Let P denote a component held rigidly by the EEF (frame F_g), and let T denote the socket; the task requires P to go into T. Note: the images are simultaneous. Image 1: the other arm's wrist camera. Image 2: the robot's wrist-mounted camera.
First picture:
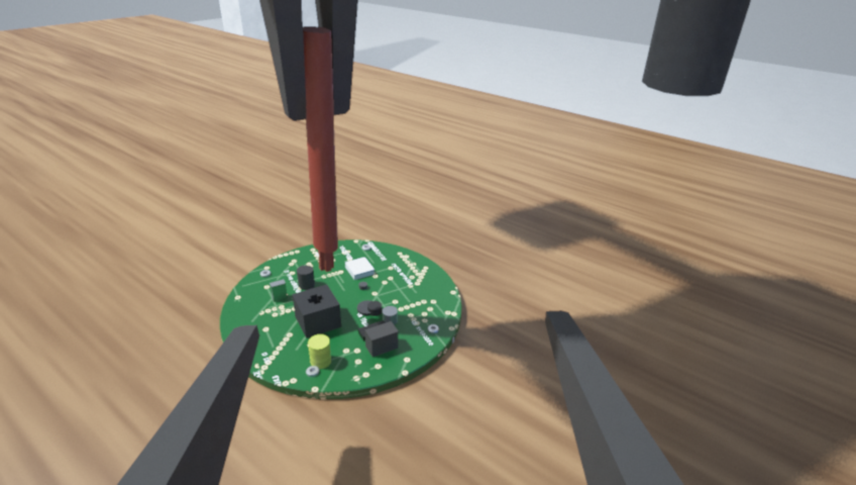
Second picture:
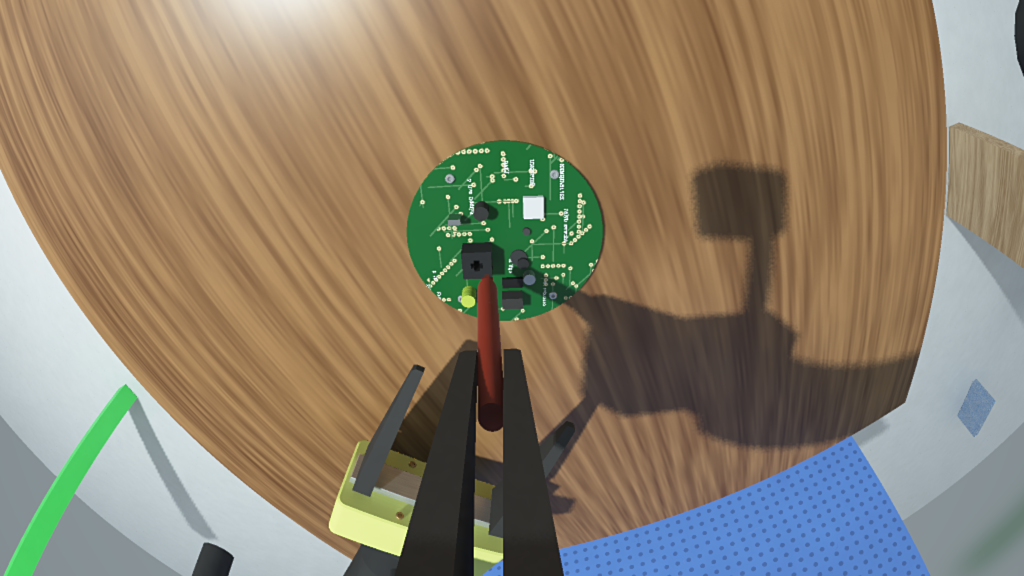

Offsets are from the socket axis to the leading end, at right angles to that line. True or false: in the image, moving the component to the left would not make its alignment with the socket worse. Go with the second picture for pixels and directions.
True
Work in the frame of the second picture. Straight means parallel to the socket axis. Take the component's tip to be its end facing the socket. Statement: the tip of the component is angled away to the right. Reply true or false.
false
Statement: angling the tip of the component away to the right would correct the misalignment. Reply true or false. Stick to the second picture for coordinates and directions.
true
